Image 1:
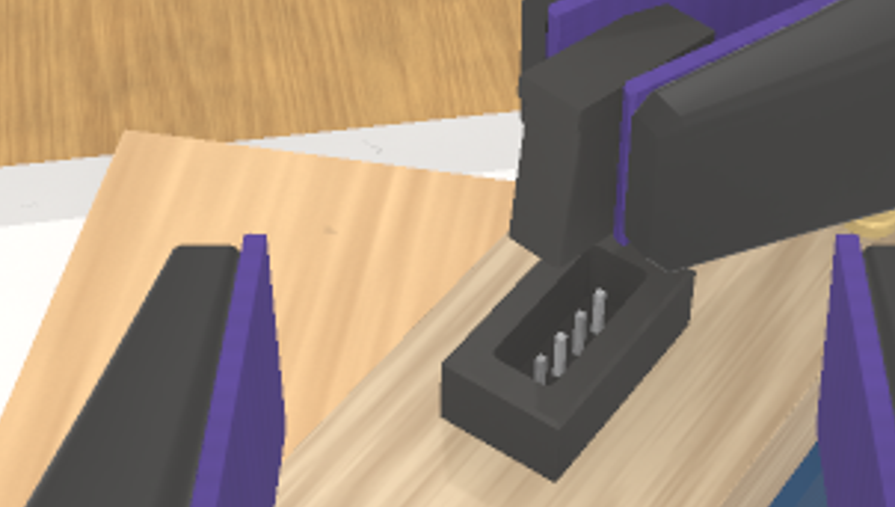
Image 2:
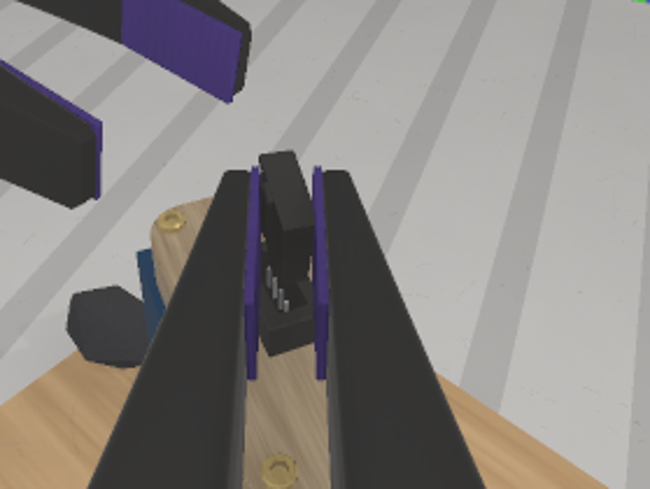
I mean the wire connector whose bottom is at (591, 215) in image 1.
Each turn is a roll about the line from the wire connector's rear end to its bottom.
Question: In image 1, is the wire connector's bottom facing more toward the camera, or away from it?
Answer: away
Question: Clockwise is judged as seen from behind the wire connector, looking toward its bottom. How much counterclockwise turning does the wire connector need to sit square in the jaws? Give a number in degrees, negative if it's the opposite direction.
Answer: -14
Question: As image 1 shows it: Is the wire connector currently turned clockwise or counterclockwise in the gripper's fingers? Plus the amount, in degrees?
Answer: counterclockwise, 14 degrees
